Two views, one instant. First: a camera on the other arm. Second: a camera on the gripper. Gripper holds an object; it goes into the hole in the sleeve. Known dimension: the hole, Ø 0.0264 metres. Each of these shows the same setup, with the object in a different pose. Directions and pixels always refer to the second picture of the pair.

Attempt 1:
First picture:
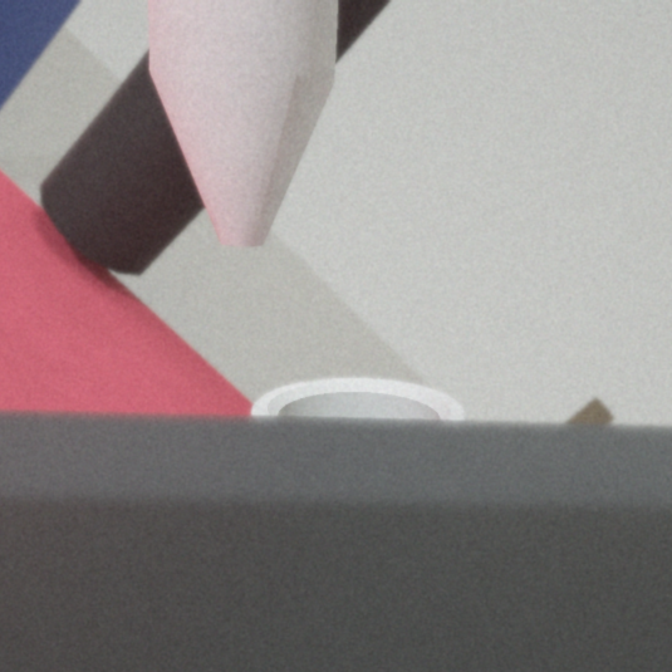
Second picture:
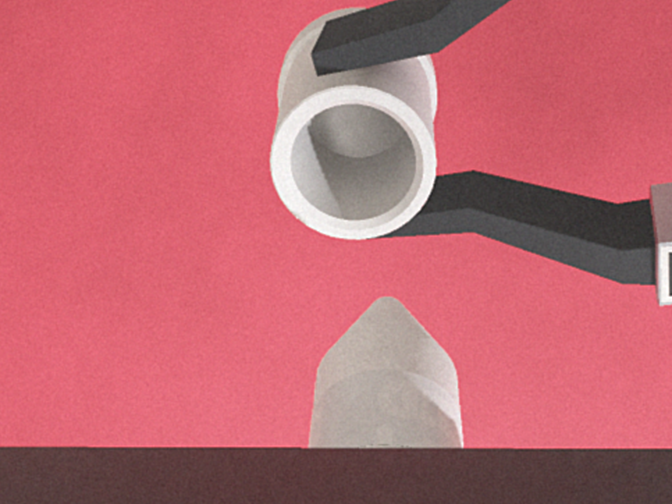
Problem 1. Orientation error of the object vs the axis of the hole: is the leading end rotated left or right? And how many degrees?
0°

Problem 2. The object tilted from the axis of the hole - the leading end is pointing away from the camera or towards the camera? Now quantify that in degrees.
Away, 2°

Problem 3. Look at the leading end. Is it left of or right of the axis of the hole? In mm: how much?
Right, 7.9 mm

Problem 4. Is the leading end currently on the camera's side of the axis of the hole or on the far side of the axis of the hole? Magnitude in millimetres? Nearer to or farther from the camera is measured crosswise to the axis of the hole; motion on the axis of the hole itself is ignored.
Far side, 16.3 mm
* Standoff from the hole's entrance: 26.0 mm

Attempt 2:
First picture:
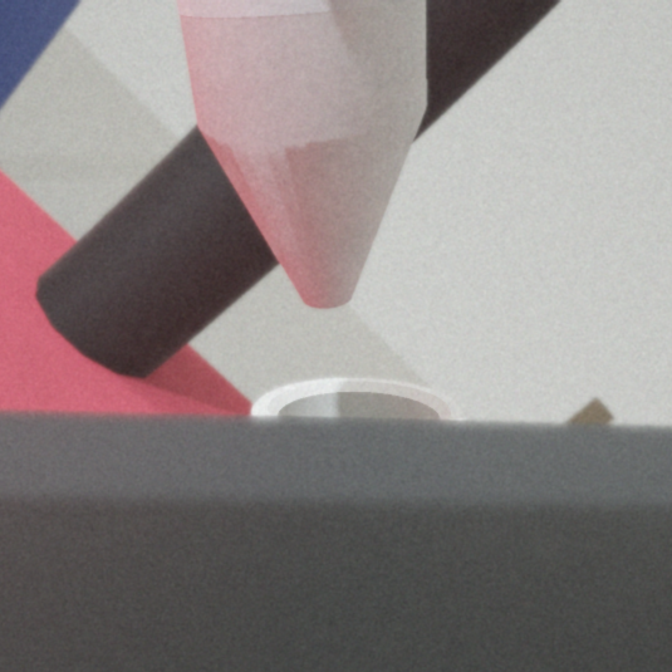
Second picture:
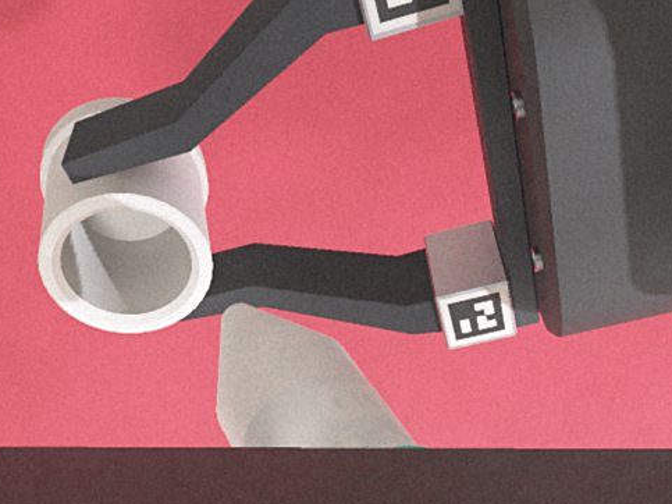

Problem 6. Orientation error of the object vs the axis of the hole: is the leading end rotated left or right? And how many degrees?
Left, 16°

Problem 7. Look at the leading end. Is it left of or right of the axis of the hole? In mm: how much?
Right, 20.4 mm

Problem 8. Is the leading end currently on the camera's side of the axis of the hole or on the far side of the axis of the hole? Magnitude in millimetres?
Camera's side, 2.8 mm
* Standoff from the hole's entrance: 21.3 mm

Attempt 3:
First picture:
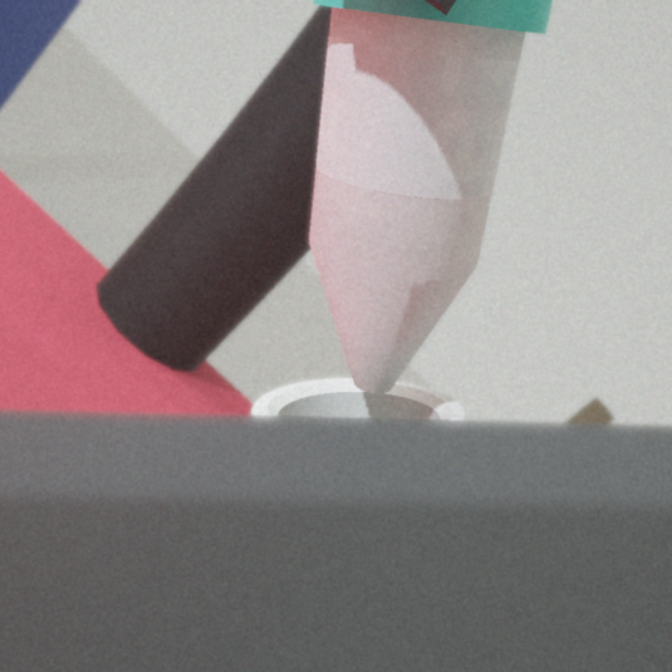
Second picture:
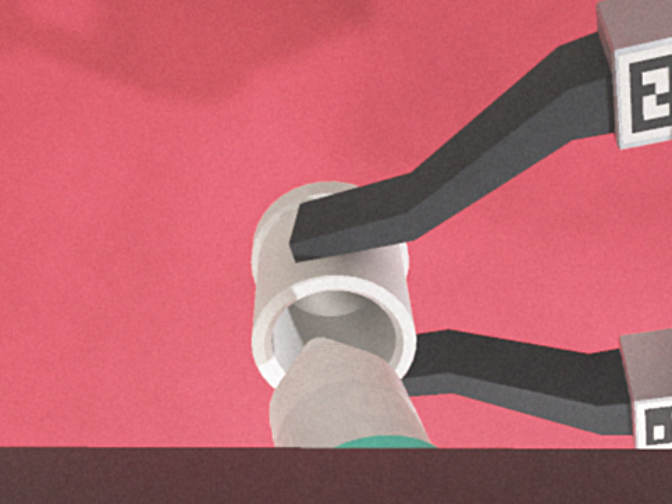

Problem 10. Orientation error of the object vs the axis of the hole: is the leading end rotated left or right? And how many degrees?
Left, 8°

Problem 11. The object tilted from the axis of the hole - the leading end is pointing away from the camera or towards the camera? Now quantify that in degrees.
Away, 9°

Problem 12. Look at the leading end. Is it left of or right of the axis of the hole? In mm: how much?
Left, 3.2 mm

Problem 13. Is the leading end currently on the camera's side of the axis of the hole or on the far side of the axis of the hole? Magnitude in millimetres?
Camera's side, 1.4 mm
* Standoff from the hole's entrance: 3.1 mm

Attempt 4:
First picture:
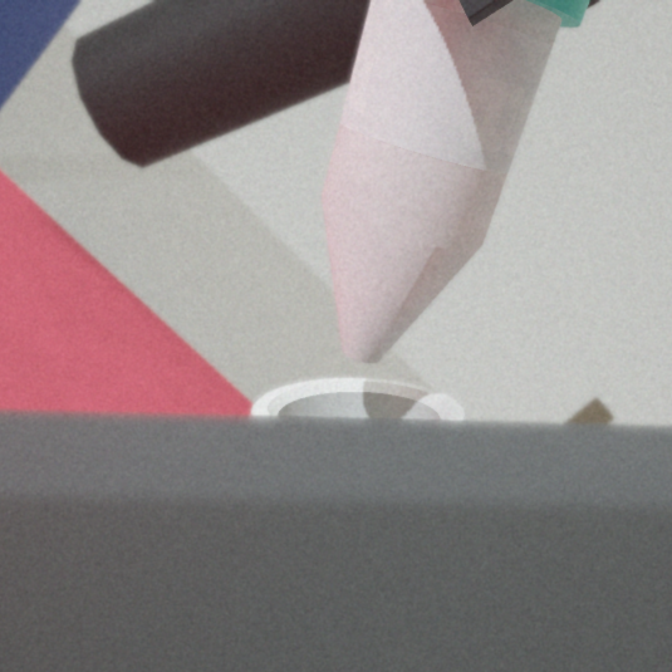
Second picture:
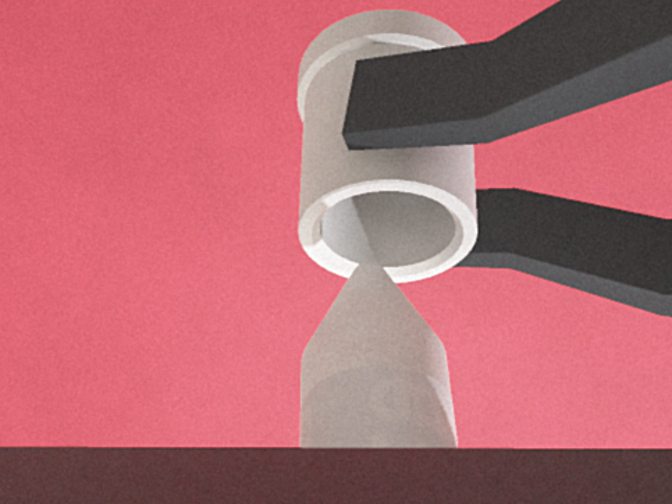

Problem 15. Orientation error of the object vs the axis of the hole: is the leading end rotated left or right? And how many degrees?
Left, 3°

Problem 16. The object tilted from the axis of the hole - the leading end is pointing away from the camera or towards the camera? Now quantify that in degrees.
Away, 16°

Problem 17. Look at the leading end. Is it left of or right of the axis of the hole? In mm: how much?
Left, 3.5 mm

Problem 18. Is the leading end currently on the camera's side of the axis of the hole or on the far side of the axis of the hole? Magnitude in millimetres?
Far side, 0.7 mm
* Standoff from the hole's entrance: 7.7 mm

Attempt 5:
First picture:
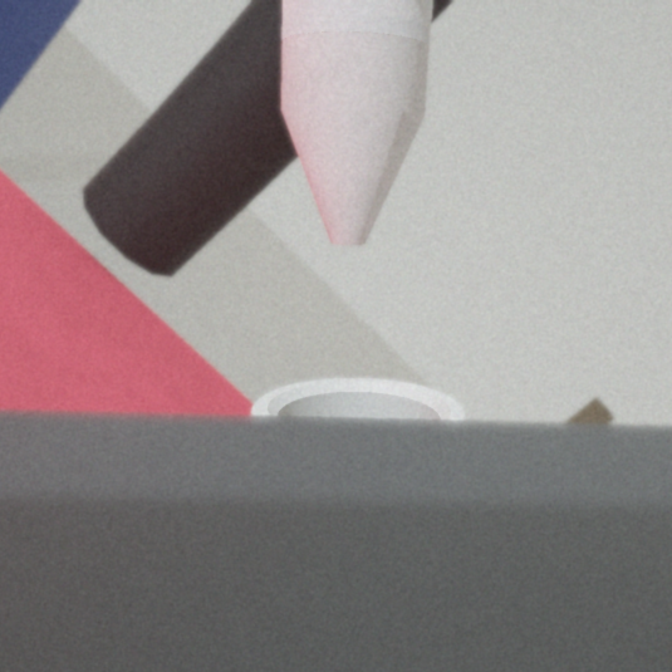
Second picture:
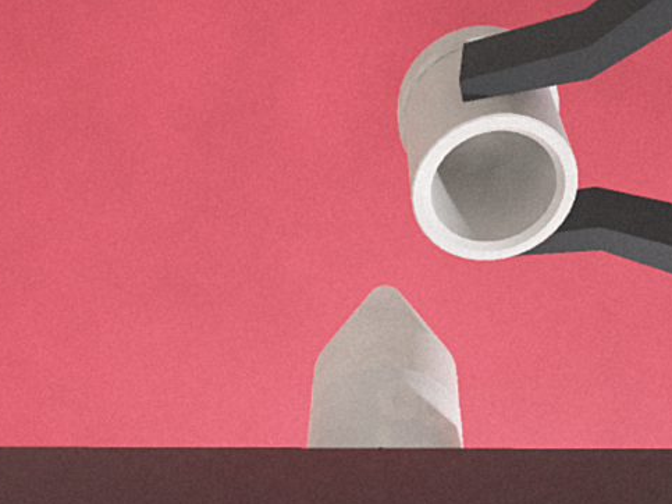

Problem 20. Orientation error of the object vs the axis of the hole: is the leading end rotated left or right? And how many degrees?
Right, 1°

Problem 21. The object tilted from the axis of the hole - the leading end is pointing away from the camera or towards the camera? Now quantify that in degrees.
Away, 1°

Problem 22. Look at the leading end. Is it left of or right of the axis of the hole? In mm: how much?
Left, 24.4 mm

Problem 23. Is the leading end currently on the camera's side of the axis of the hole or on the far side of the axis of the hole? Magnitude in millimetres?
Far side, 4.9 mm
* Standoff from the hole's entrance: 23.3 mm
